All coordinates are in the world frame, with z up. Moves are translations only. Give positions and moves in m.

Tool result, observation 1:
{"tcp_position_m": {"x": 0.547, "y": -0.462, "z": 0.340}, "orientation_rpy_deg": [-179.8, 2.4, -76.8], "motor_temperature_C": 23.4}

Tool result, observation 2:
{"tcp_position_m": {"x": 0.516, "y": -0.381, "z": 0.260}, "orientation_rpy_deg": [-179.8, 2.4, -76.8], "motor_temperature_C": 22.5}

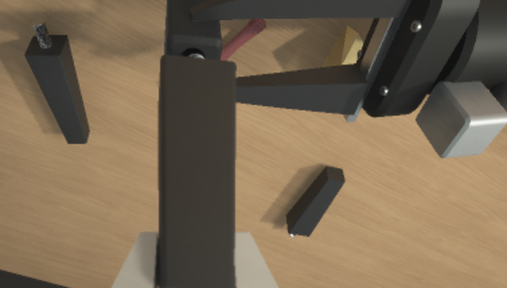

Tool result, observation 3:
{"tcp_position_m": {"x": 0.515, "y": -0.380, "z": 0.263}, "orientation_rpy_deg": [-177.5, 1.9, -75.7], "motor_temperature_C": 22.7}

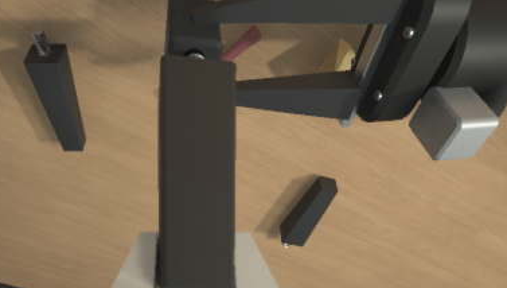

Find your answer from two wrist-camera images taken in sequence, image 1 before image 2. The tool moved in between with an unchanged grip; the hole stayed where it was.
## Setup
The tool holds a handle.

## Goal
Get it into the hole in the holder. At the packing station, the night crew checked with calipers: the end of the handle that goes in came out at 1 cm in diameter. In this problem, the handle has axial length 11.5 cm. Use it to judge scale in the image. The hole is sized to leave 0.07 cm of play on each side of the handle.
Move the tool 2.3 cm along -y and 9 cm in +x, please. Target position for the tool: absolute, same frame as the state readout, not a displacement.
{"x": 0.605, "y": -0.403, "z": 0.263}
